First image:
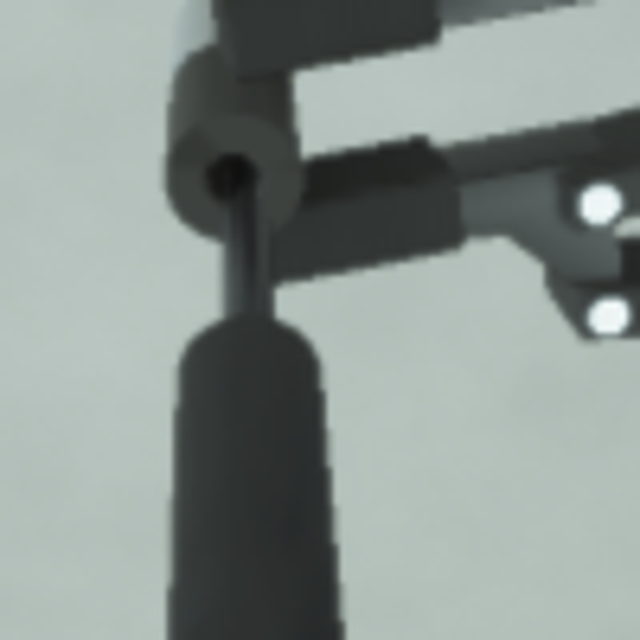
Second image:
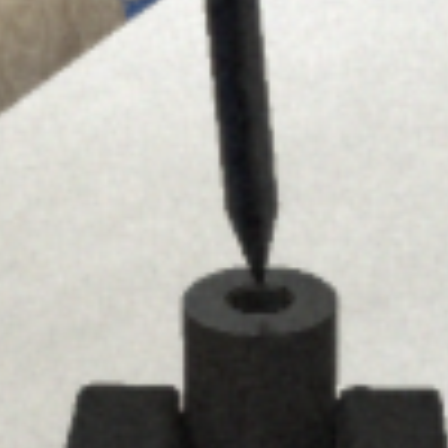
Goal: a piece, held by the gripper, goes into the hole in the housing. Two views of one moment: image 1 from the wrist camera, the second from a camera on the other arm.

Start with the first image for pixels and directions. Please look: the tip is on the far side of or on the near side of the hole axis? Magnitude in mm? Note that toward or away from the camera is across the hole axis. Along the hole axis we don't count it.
Near side, 0.1 mm

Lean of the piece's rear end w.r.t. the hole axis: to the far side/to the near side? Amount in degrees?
Far side, 5°

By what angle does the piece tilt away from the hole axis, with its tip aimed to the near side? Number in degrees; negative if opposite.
+5

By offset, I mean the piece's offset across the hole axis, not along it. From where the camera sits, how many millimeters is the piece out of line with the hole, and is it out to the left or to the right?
1.3 mm, to the right

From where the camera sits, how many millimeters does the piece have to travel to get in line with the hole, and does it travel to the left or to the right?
1.3 mm, to the left
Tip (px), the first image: x=245, y=186
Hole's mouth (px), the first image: x=233, y=180
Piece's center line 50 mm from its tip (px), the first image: x=251, y=449
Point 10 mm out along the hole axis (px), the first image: x=234, y=215
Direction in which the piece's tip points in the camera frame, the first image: [-0.03, -0.43, 0.90]
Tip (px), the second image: x=259, y=283
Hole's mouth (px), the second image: x=260, y=298
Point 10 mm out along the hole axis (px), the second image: x=260, y=204
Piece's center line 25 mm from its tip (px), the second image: x=235, y=40
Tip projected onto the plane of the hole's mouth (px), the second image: x=259, y=304
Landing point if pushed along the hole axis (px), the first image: x=244, y=178
